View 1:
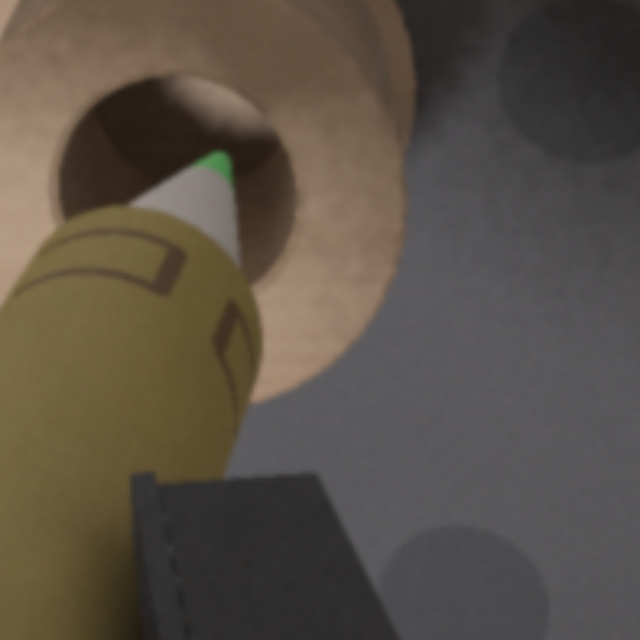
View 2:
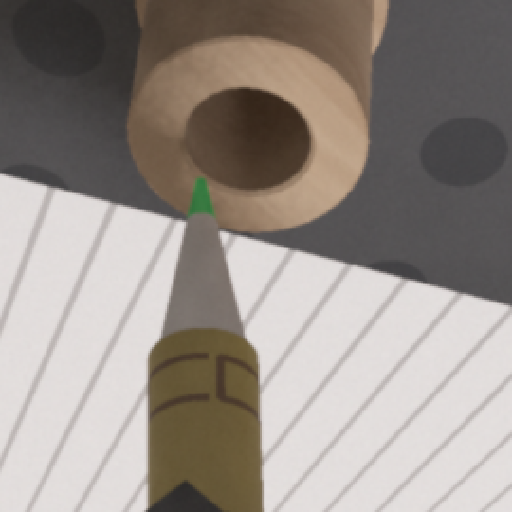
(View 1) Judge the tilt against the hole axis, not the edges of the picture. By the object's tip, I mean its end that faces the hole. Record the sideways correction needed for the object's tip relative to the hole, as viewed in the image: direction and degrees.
Left, 7.2°
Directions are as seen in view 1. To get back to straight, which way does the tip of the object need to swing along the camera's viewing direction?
Away from the camera
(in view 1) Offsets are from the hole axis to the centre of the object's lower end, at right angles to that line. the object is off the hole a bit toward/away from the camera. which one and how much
toward, 5.1 mm
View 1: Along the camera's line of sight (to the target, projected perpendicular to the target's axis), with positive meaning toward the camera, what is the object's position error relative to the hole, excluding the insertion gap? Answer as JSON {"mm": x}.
{"mm": 5.1}
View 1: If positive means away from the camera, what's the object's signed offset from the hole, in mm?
-5.1 mm
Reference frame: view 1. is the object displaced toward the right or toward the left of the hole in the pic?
toward the right
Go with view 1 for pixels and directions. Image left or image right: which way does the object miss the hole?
Image right
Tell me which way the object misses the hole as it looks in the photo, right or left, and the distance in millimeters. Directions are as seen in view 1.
Right, 2.7 millimeters
